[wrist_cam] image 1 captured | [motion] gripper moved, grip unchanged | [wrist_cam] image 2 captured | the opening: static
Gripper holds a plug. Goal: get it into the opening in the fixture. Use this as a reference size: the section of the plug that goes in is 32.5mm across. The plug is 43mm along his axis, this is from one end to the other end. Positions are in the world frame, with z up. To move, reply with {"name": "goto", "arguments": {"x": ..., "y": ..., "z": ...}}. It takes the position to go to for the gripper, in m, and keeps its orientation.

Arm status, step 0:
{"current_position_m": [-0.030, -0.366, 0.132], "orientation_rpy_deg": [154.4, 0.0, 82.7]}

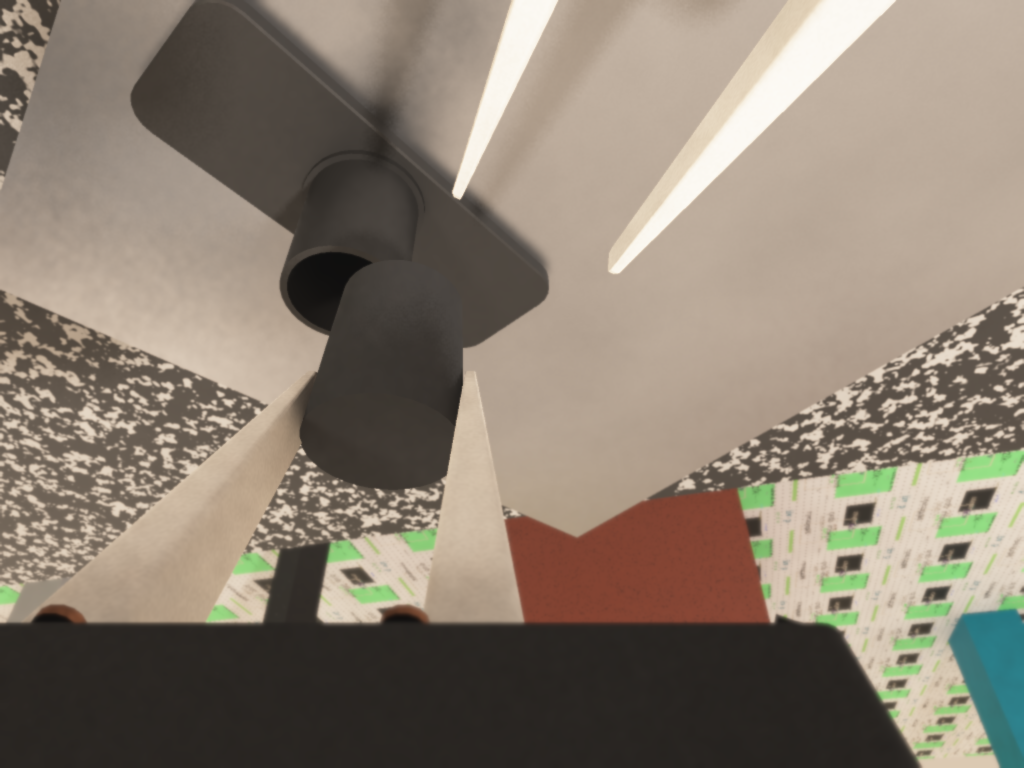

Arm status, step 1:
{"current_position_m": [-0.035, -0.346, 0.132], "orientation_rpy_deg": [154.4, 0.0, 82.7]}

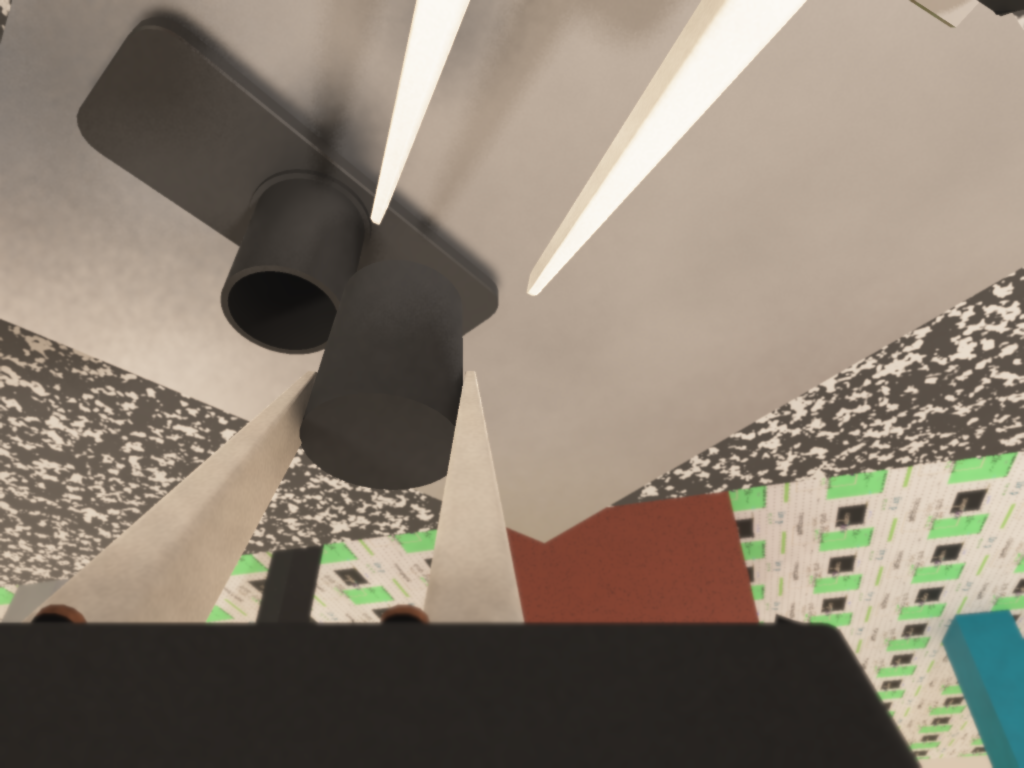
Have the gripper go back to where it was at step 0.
{"name": "goto", "arguments": {"x": -0.030, "y": -0.366, "z": 0.132}}
